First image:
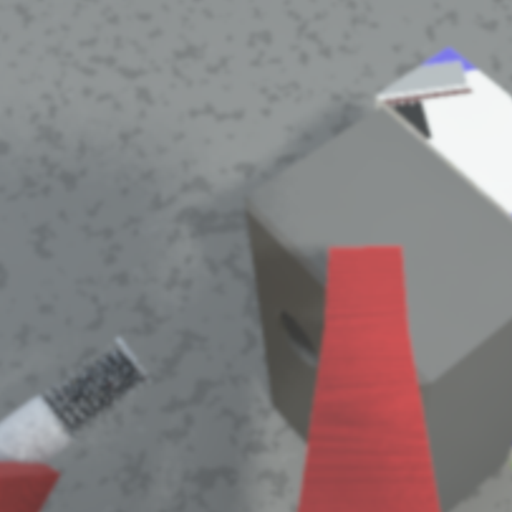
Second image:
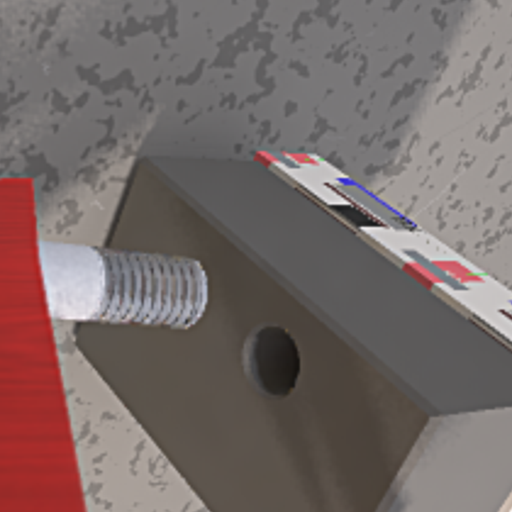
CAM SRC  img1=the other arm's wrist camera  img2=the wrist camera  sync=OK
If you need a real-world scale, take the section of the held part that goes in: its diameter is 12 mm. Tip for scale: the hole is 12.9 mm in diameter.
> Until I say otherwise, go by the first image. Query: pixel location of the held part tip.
(136, 360)

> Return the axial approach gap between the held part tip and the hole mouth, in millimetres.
28.7 mm

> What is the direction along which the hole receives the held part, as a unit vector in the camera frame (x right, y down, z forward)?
[0.75, -0.55, 0.36]

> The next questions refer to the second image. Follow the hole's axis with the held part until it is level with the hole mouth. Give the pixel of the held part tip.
(310, 288)

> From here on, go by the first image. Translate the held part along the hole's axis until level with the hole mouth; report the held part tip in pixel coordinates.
(246, 282)

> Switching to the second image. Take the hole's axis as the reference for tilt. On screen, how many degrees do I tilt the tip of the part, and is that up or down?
6°, up

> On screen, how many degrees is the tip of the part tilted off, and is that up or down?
6°, down

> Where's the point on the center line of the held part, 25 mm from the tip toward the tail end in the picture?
(53, 280)

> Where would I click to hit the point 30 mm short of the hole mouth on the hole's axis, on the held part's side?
(142, 370)

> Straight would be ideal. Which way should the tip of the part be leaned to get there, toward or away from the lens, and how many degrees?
Away from the lens, 4°

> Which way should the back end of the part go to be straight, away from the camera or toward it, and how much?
Toward the camera, 4 degrees.

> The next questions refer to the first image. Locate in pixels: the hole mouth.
(296, 338)

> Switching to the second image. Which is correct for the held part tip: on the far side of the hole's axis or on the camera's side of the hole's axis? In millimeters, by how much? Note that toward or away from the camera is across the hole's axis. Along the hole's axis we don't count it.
Camera's side, 11.4 mm

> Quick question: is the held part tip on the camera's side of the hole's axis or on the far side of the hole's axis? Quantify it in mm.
Camera's side, 11.4 mm

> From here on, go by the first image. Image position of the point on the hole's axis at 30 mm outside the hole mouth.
(180, 424)

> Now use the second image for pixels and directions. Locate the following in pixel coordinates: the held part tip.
(186, 292)

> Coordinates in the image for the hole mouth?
(270, 360)
